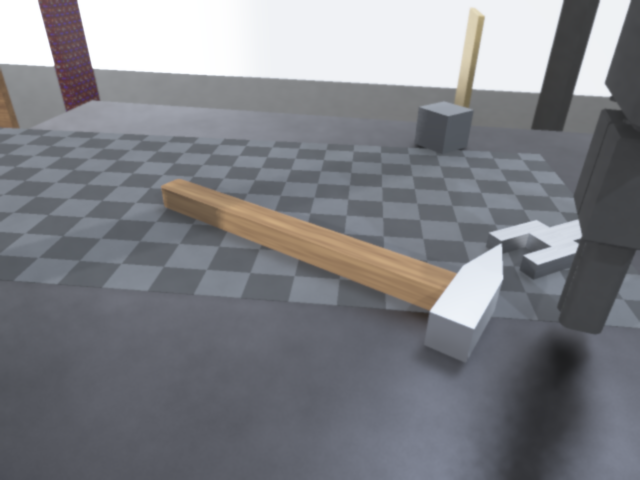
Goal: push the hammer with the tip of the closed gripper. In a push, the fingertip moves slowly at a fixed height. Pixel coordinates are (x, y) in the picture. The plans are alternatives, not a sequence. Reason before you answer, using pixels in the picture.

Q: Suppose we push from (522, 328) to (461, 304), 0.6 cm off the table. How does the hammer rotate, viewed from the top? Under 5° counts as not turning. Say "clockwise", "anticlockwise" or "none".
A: Center of mass: (437, 289)
The line of the push goes through the center of mass.
That leaves almost no lever to turn it.
Answer: none

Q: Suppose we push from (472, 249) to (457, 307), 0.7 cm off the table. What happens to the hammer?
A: Center of mass: (437, 289)
Looking along the push, its line passes 1.2 cm left of the center of mass.
Pushing on the left turns it clockwise.
Answer: It slides, and turns clockwise by about 15° (seen from above).

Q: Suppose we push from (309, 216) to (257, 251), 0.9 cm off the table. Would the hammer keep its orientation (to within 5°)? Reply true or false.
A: Center of mass: (437, 289)
Looking along the push, its line passes 10.5 cm right of the center of mass.
Pushing on the right turns it counterclockwise.
Answer: false

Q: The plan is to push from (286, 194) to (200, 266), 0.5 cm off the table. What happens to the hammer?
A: Center of mass: (437, 289)
Looking along the push, its line passes 13.2 cm right of the center of mass.
Pushing on the right turns it counterclockwise.
Answer: It slides, and turns counterclockwise by about 30° (seen from above).

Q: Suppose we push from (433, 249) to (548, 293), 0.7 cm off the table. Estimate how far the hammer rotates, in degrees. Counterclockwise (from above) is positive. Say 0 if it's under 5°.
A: Center of mass: (437, 289)
Looking along the push, its line passes 4.0 cm left of the center of mass.
Pushing on the left turns it clockwise.
Answer: -39

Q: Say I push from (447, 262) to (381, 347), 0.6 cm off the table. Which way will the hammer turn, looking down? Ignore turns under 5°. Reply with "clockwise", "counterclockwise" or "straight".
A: Center of mass: (437, 289)
Looking along the push, its line passes 0.6 cm right of the center of mass.
Pushing on the right turns it counterclockwise.
Answer: counterclockwise
